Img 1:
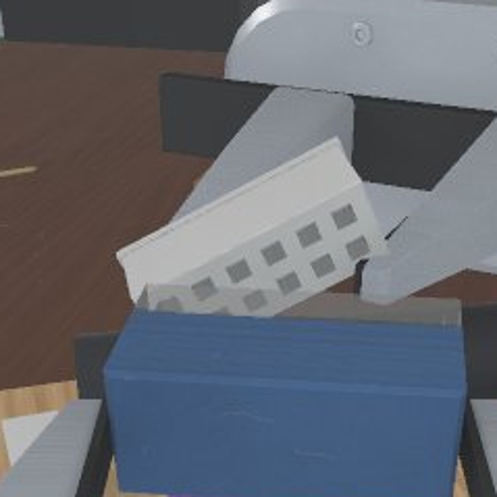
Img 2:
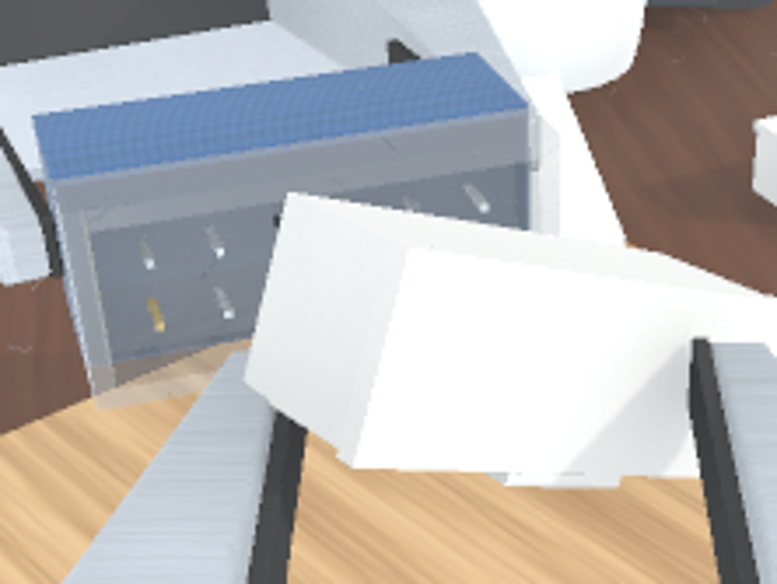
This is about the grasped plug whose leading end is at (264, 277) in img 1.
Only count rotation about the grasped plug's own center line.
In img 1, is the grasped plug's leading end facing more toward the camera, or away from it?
Toward

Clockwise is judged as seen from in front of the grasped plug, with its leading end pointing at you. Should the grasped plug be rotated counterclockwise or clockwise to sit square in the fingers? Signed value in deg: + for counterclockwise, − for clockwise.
-21
